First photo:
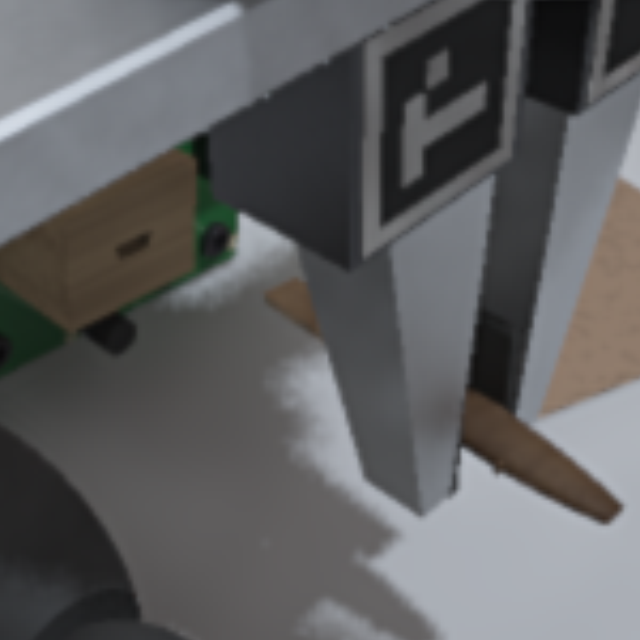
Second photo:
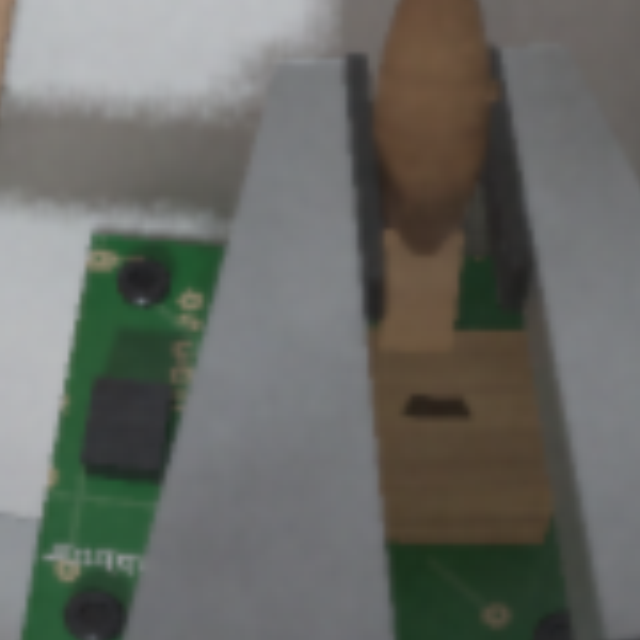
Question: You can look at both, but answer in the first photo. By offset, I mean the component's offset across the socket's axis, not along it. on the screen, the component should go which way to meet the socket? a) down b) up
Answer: a
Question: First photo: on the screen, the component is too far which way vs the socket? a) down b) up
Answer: b
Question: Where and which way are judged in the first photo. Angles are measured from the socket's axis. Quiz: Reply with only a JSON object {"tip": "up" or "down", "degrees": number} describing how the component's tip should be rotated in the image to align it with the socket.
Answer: {"tip": "down", "degrees": 2}
